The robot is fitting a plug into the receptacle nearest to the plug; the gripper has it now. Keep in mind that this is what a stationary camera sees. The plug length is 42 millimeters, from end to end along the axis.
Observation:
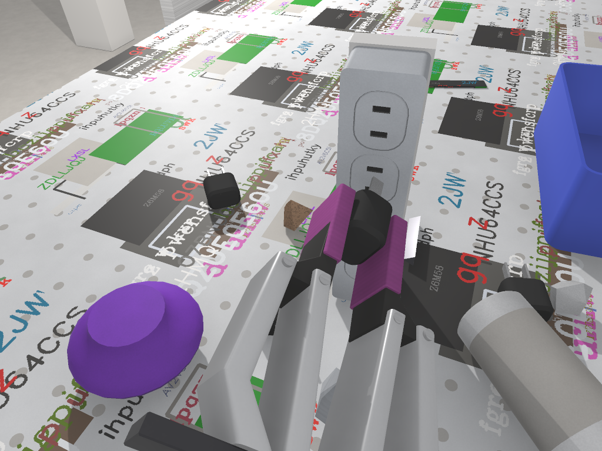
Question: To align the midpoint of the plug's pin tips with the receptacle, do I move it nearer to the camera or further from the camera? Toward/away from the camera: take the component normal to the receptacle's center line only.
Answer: Nearer

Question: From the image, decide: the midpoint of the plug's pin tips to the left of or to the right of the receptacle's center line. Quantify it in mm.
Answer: 0.6 mm left

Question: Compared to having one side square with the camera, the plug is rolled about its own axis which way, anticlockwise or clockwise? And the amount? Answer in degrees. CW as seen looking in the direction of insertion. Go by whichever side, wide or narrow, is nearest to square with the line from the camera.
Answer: 25° clockwise

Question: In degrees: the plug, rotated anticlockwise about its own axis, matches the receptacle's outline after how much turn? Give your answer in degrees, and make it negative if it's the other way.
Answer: 32

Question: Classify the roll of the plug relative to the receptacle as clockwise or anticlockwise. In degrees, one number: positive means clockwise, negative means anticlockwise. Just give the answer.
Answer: 32

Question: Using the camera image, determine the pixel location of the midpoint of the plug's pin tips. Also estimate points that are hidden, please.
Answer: (370, 187)

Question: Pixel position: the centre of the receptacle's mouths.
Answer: (373, 179)

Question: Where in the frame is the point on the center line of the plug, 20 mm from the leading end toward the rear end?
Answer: (363, 213)

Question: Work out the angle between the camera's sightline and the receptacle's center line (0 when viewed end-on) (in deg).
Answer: 38

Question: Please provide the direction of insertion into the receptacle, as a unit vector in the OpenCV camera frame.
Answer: [0.28, -0.67, 0.69]

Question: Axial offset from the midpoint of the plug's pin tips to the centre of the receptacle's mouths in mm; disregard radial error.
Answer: 4.6 mm

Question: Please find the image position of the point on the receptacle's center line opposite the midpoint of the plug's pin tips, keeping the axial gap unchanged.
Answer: (372, 185)

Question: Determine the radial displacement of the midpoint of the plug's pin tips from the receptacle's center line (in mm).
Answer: 1.8
